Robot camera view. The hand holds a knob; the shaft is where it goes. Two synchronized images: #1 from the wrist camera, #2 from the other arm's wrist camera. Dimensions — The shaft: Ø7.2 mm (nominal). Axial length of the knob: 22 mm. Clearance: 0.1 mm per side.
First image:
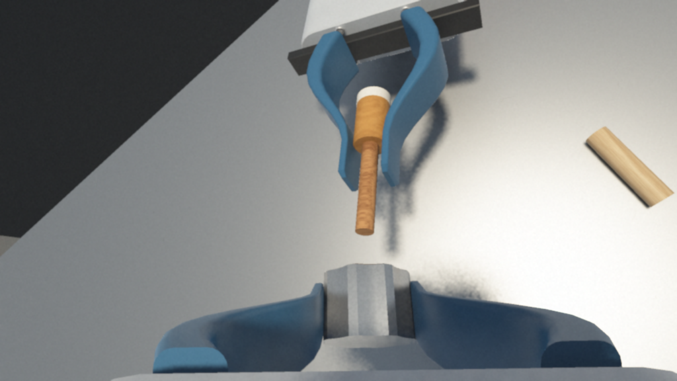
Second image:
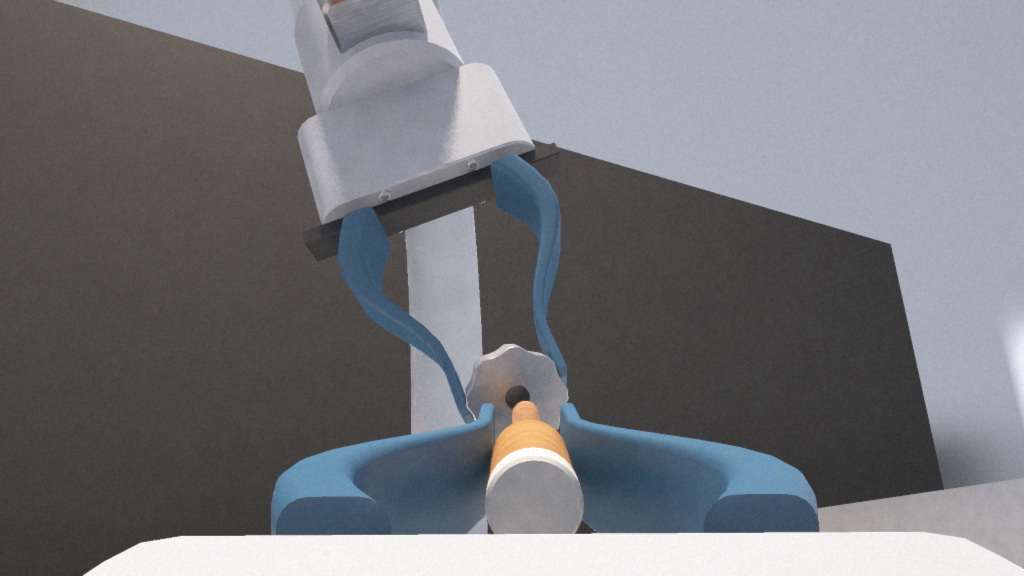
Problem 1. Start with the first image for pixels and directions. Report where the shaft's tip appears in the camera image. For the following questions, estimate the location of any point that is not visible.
(364, 232)

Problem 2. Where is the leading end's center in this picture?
(365, 276)

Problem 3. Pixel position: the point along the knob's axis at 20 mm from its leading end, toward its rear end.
(368, 336)

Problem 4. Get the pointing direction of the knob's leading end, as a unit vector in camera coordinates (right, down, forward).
[-0.01, -0.88, 0.47]

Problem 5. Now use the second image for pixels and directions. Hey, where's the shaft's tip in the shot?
(525, 414)

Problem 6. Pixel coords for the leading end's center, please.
(517, 398)

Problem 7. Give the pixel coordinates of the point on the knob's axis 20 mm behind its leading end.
(511, 390)

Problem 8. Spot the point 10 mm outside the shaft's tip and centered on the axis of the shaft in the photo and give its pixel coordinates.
(524, 406)

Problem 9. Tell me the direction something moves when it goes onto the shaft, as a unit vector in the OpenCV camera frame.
[0.00, 0.00, -1.00]

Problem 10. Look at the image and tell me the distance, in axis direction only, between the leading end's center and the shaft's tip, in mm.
17.5 mm

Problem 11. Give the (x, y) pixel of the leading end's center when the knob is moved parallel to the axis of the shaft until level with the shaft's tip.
(518, 410)

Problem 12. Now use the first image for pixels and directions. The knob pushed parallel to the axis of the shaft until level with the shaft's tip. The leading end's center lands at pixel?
(368, 230)

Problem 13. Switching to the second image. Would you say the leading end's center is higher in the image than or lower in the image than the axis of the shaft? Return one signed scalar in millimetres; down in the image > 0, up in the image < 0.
-1.1

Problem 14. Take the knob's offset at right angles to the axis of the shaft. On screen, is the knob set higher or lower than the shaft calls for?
higher

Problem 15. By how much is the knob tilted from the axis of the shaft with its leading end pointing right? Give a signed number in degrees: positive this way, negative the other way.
5

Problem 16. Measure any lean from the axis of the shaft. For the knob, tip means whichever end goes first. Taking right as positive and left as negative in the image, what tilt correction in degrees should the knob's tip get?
-5°

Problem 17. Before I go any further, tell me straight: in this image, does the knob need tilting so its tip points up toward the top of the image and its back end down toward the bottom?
No

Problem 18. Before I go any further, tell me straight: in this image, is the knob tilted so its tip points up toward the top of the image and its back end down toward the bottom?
Yes

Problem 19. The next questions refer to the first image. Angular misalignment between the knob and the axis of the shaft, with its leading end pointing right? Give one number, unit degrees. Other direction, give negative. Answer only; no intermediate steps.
-6

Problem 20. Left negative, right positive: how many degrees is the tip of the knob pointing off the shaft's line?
-6°
